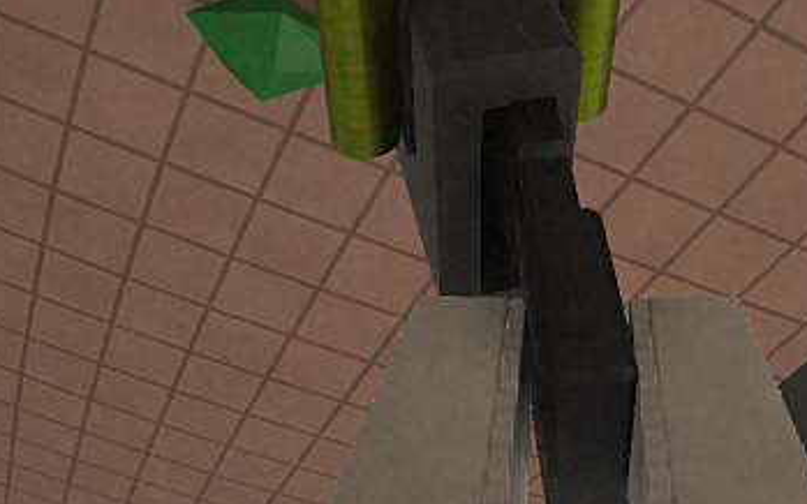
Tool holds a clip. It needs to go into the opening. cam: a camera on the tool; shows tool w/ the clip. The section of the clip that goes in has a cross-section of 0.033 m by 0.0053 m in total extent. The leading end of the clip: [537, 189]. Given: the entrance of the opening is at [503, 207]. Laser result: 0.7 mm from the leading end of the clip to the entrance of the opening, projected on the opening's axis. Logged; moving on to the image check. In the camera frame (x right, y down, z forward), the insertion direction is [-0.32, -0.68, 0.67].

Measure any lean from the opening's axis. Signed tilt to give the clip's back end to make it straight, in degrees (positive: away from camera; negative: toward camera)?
+2°
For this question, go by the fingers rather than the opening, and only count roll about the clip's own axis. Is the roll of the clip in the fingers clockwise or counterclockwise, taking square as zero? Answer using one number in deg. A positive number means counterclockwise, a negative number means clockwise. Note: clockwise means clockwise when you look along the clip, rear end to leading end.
0
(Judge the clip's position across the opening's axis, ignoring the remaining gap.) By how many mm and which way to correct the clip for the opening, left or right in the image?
4.6 mm left
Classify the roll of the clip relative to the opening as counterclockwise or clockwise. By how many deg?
5° counterclockwise
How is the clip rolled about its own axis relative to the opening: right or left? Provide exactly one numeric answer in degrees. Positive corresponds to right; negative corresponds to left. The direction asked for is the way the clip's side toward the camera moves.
-5
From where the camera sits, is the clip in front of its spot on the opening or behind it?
in front
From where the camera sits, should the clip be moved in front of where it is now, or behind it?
behind
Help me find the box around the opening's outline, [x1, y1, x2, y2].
[480, 101, 532, 295]
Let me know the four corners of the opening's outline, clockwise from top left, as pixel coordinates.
[481, 109], [532, 101], [522, 286], [480, 295]
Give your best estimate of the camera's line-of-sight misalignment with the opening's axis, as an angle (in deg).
50
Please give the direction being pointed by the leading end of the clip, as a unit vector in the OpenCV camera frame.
[-0.16, -0.70, 0.70]
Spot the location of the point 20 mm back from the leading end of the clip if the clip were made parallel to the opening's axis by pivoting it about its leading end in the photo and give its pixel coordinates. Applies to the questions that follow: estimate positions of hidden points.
[590, 317]
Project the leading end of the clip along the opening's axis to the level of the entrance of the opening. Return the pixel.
[535, 185]
